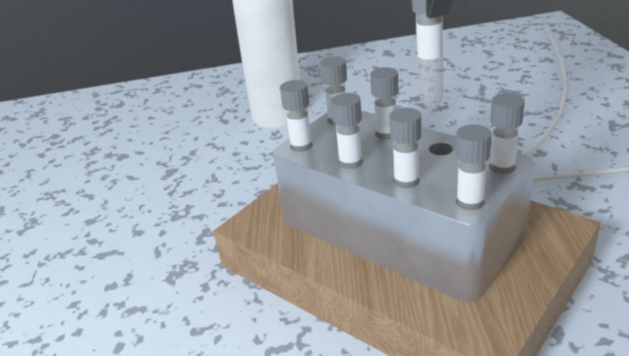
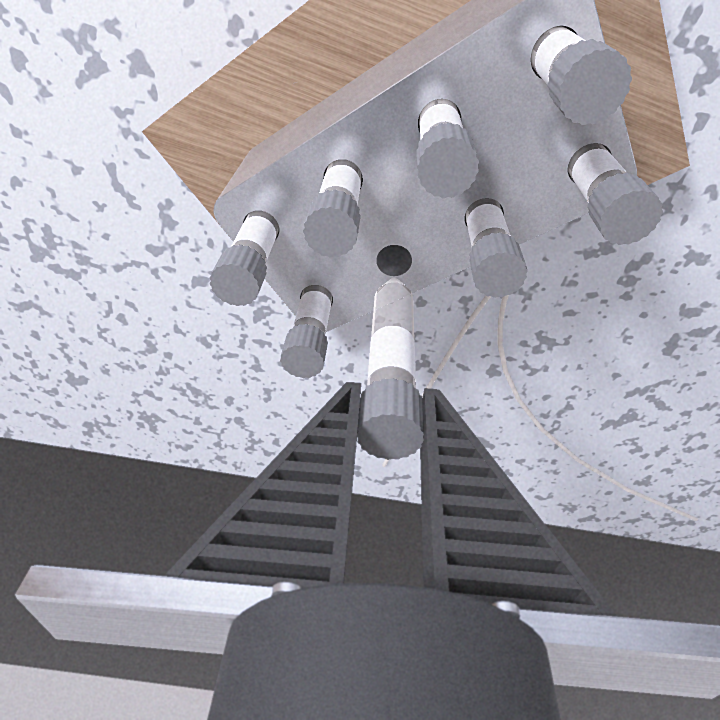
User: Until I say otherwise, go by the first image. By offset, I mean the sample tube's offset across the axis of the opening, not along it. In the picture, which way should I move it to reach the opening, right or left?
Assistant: right
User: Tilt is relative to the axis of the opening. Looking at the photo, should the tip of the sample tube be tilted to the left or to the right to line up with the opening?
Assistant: To the left.
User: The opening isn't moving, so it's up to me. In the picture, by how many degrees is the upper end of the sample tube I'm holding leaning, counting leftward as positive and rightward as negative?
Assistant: 2°
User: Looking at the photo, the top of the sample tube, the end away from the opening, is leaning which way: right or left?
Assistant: left
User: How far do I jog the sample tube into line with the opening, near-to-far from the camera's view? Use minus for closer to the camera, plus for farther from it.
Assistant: +3 mm
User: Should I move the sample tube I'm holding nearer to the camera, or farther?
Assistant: I should move it farther.
